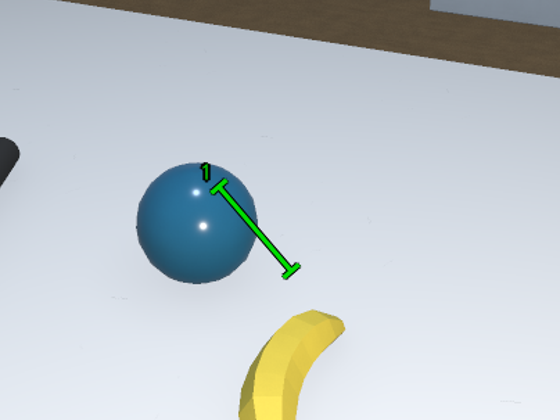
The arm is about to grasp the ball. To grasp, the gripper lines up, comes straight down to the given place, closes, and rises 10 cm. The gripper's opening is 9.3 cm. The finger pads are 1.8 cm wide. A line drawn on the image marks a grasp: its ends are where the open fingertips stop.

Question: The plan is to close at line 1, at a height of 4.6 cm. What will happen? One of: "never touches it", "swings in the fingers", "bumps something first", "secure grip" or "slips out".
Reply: bumps something first
